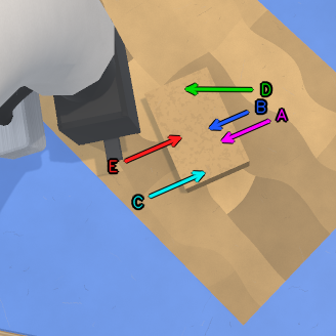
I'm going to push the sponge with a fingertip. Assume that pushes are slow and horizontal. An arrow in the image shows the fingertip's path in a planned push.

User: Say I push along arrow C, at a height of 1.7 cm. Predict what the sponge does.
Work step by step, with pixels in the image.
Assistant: The push goes from (150, 196) to (202, 173).
In the image, it goes mostly right.
The center of mass is at (197, 130).
The push's line passes below the center of mass.
Pushing right, below the center of mass, turns it counterclockwise.
Answer: It slides, and turns counterclockwise by about 20° (seen from above).
